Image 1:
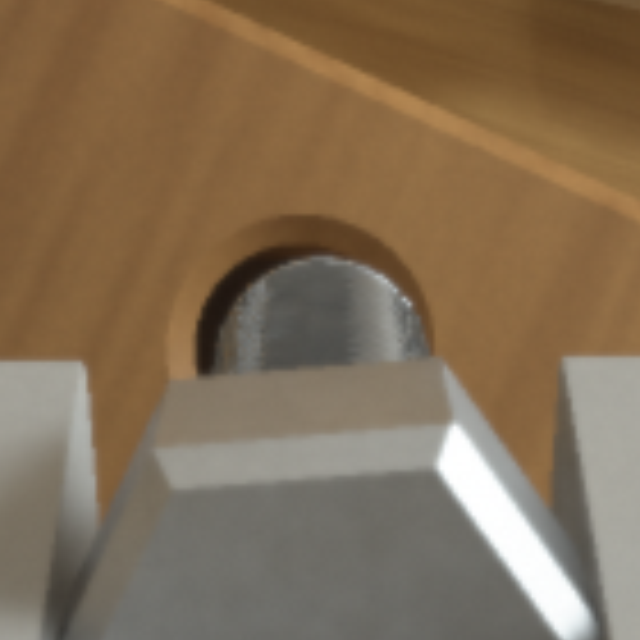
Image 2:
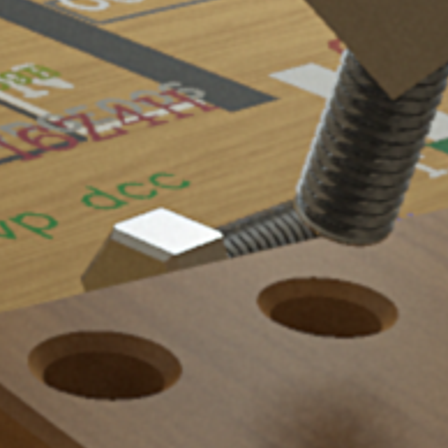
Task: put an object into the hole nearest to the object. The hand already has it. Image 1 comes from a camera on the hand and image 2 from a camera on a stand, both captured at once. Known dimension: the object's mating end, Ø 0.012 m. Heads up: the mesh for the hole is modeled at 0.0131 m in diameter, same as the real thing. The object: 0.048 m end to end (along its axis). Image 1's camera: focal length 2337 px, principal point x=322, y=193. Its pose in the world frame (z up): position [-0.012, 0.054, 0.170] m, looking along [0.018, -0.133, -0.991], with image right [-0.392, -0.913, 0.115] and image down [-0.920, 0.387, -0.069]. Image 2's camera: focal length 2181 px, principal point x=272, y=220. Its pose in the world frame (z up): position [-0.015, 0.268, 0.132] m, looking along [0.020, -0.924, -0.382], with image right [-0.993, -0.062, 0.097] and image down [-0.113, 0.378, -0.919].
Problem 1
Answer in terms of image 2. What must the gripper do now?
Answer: Tilt the object's back end 11 deg left and 12 deg to the far side, pivoting on its leading end. Then guide it straight in.
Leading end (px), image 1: x=322, y=356
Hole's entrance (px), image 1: x=302, y=348
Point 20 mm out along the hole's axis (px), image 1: x=342, y=347
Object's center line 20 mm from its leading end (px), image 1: x=323, y=461
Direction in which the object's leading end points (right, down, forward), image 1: [0.00, -0.18, 0.98]
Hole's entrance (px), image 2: x=327, y=306
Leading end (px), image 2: x=342, y=216
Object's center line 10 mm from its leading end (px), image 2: x=367, y=144
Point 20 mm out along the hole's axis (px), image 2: x=346, y=143
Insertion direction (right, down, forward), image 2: [-0.10, 0.92, 0.38]
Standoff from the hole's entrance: 11 mm
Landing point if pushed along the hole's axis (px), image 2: x=331, y=308
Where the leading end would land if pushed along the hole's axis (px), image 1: x=301, y=356
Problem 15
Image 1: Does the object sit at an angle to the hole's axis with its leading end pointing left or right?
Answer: Right
